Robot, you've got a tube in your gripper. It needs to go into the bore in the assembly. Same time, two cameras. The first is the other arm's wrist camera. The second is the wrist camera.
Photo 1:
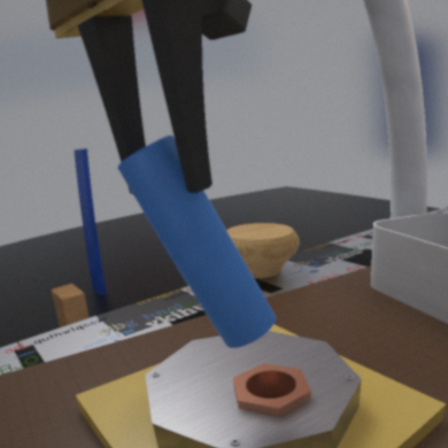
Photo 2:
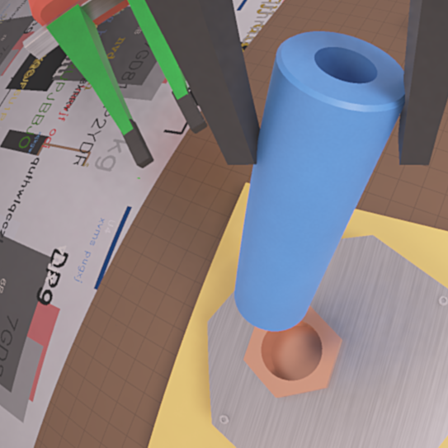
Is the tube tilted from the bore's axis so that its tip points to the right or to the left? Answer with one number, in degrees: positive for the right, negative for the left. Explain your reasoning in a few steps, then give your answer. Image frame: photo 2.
Tip at [272, 296]
50 mm back along its center line: [294, 221]
If it were straight, that would be at [229, 255]
The difference has a component of 56.0 px to the right
At about 3.17 px/mm, that's 56.0 / 3.17 = 17.7 mm
Its rear end leans asin(17.7 / 50) = 21° that way, so its tip points to the left
So: -21

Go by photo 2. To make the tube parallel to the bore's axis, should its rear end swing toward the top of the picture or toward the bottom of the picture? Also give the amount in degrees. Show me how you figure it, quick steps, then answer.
Tip at [272, 296]
50 mm back along its center line: [294, 221]
If it were straight, that would be at [229, 255]
The difference has a component of 39.4 px toward the top of the picture
At about 3.12 px/mm, that's 39.4 / 3.12 = 12.6 mm
Its rear end leans asin(12.6 / 50) = 15° that way, so its tip points toward the bottom of the picture
So: down, 15 deg

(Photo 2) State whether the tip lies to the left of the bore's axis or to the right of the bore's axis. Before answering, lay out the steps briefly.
Tip at [272, 296], bore at [291, 349]
Gap along the axis ≈ 43.6 mm
Pushed straight in, it lands at [294, 317]
Its miss has a component of 1.6 px to the right
Scale that way ≈ 1.98 px/mm
Offset = 1.6 / 1.98 = 0.8 mm
So: right

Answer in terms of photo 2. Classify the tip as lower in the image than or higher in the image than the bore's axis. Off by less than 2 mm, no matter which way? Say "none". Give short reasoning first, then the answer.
Tip at [272, 296], bore at [291, 349]
Gap along the axis ≈ 43.6 mm
Pushed straight in, it lands at [294, 317]
Its miss has a component of 32.7 px toward the top of the picture
Scale that way ≈ 1.99 px/mm
Offset = 32.7 / 1.99 = 16.4 mm
So: higher
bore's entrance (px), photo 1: [271, 383]
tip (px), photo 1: [250, 329]
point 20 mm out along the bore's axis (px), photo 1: [270, 355]
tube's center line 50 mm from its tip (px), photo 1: [202, 249]
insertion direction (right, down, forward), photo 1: [0.04, 0.93, 0.36]
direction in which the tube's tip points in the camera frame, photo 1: [0.47, 0.82, 0.33]
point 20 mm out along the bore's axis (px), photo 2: [281, 344]
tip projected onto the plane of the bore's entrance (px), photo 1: [254, 396]
